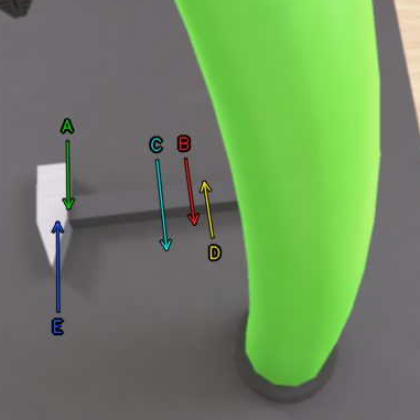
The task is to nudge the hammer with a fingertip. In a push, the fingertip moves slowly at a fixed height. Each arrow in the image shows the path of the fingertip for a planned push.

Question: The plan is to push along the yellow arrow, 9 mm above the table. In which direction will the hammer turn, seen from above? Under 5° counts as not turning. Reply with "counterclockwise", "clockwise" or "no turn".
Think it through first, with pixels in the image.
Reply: The push goes from (212, 237) to (204, 182).
In the image, it goes mostly up.
The center of mass is at (68, 208).
The push's line passes right of the center of mass.
Pushing up, right of the center of mass, turns it counterclockwise.
Answer: counterclockwise
